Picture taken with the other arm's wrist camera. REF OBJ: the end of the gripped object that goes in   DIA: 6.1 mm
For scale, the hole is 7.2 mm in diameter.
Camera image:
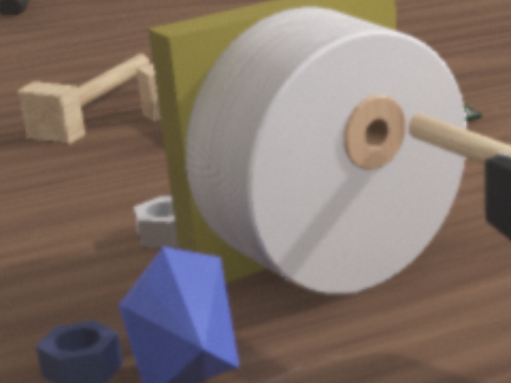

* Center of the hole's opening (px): (377, 133)
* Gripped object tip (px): (417, 125)
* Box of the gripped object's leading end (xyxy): [408, 113, 427, 138]
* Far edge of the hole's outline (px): (387, 137)
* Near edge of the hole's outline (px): (366, 129)
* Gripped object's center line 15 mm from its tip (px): (459, 141)
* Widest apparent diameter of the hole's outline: 30 px
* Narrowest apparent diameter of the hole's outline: 22 px
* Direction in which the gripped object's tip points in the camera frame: [-0.66, -0.35, 0.66]
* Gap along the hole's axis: 4.0 mm
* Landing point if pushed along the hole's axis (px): (407, 121)
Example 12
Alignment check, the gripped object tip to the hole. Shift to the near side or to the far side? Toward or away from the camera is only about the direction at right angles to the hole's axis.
Near side
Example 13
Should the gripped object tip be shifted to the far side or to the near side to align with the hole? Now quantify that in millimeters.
Near side, 7.8 mm
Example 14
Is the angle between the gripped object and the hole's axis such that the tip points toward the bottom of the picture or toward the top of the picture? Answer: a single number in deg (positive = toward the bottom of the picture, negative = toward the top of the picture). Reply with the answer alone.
1
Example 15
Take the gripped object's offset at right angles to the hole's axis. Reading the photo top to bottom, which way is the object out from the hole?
Toward the top
